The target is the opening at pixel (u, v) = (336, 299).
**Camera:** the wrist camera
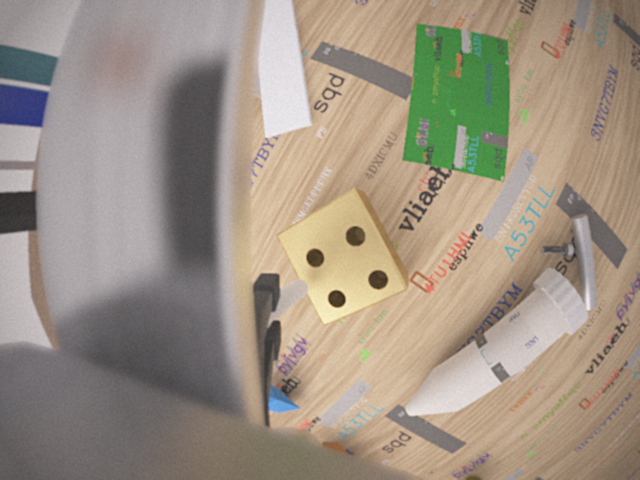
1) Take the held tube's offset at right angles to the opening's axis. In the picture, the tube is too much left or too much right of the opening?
Too much left
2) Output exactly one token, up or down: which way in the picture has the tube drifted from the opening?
up
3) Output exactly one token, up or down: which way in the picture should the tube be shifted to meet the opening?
down
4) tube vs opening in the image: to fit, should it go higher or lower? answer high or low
low
